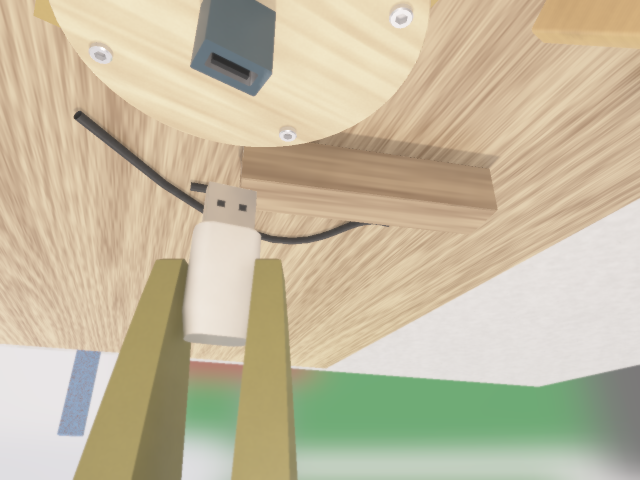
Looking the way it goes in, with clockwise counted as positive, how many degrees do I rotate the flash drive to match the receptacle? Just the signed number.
+12

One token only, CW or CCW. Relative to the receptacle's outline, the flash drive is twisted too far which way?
CCW

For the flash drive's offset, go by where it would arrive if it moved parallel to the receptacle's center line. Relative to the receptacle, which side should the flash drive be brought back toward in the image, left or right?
Left

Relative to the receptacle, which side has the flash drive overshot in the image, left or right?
Right

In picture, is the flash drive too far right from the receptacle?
Yes

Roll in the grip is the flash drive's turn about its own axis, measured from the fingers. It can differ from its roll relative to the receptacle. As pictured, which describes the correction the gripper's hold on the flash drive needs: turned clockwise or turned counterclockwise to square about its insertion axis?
It needs to be turned counterclockwise.

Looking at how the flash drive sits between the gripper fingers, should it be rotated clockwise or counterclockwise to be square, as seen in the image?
Counterclockwise

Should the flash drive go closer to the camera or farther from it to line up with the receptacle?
Closer

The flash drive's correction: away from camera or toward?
Toward the camera.
